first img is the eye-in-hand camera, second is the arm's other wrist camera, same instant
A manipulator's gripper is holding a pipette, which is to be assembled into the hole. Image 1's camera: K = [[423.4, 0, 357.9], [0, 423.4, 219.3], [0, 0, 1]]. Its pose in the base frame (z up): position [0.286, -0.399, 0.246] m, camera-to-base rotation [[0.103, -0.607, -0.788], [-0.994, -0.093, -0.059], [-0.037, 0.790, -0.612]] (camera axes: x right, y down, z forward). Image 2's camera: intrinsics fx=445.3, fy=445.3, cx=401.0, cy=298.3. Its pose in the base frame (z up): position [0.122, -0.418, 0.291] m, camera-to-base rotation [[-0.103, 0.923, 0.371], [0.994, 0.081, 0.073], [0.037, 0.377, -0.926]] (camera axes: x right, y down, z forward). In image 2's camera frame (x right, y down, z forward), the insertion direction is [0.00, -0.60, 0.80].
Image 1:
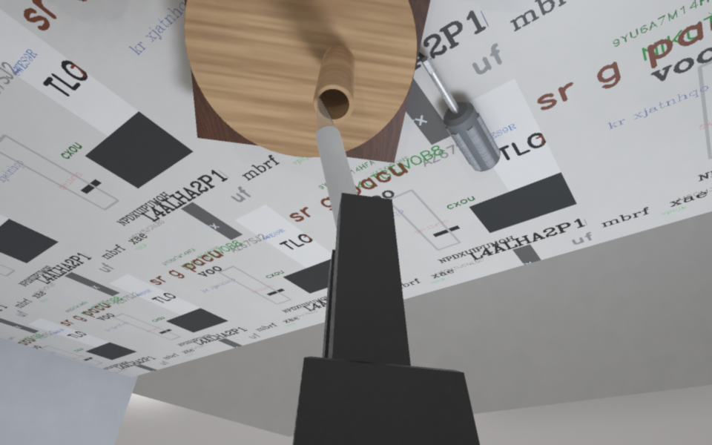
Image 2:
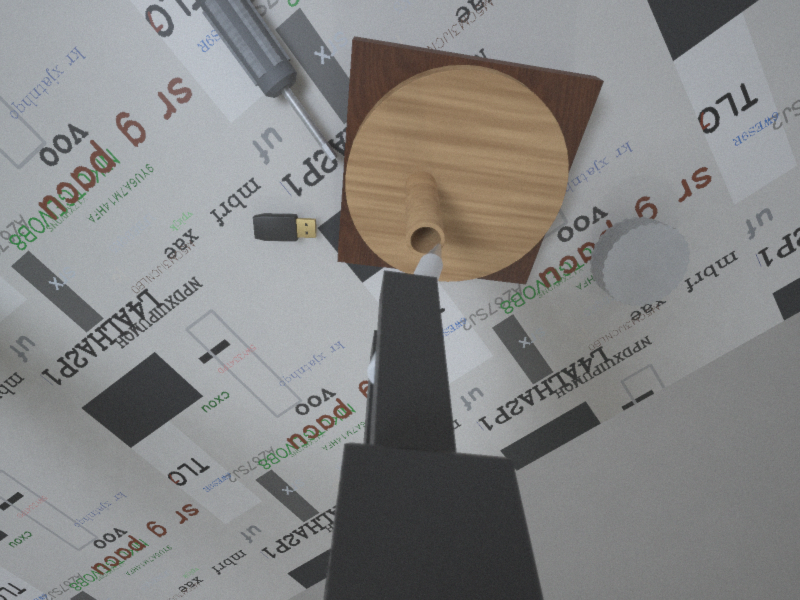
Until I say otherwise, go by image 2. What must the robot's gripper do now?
Swing the pipette's rear end 10.0° right and 13.3° away from the camera, pivoting on its tip. Move the pipette 6 mm left and 3 mm toward the camera. Then push it straight in.
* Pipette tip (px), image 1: x=318, y=99
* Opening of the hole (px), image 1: x=333, y=104
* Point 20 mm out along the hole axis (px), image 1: x=330, y=124
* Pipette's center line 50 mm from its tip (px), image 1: x=338, y=178
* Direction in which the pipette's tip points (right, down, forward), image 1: [-0.20, -0.74, 0.64]
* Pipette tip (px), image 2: x=439, y=245
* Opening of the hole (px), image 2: x=425, y=240
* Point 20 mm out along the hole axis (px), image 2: x=427, y=264
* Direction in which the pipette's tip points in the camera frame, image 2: [0.20, -0.42, 0.88]
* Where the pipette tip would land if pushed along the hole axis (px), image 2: x=439, y=244
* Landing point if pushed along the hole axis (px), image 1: x=318, y=99
